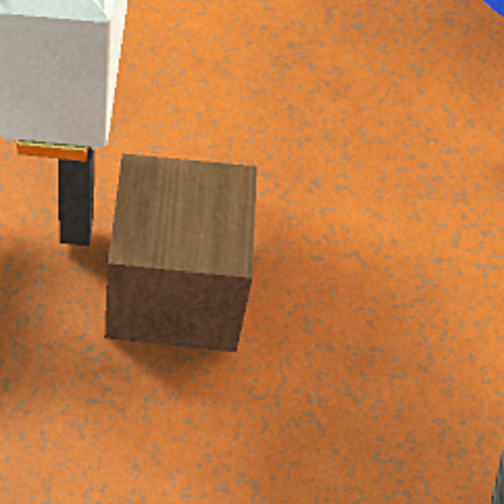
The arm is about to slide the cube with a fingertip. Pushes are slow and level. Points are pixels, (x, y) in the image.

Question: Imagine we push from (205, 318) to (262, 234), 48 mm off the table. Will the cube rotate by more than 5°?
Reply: Yes

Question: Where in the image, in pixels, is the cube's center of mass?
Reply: (179, 253)

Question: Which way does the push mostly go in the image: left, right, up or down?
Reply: up
